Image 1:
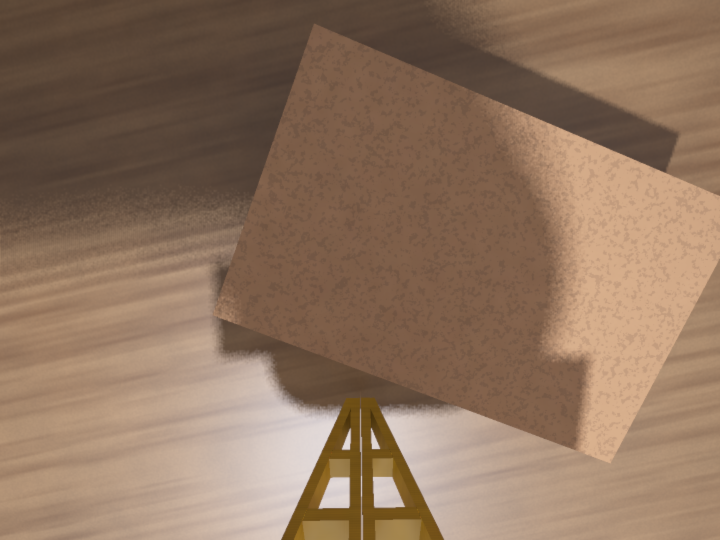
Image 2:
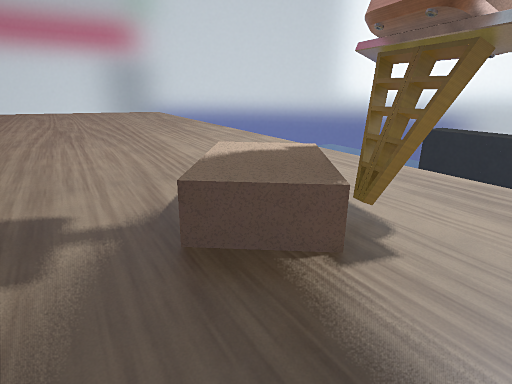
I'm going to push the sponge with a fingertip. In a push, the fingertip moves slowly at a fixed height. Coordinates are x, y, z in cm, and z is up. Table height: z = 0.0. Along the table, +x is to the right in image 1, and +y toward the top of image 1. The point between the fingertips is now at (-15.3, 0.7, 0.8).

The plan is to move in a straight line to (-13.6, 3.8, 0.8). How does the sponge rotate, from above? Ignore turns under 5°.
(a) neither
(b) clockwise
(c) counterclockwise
a

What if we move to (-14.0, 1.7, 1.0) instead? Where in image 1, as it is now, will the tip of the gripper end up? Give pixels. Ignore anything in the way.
(402, 377)
